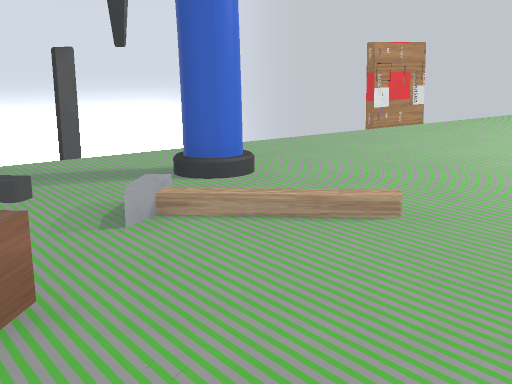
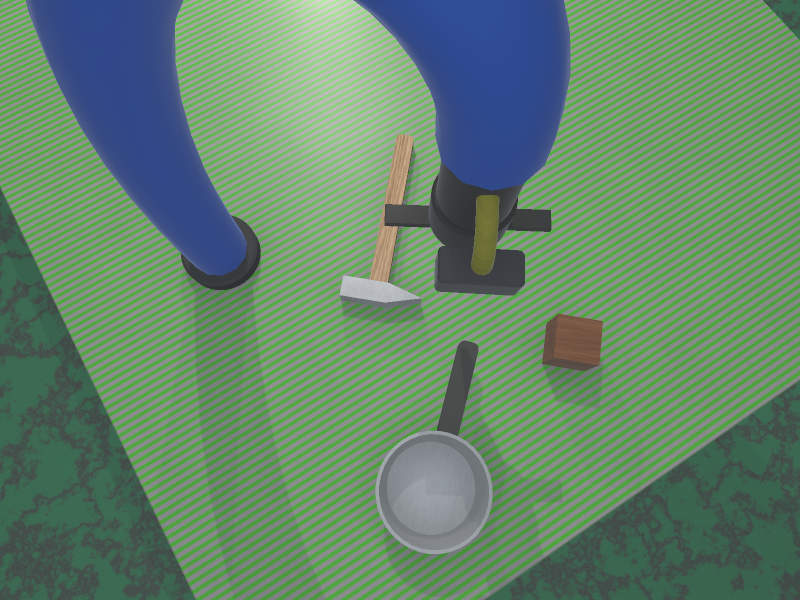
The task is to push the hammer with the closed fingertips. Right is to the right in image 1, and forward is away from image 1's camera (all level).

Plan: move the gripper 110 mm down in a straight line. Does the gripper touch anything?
No.
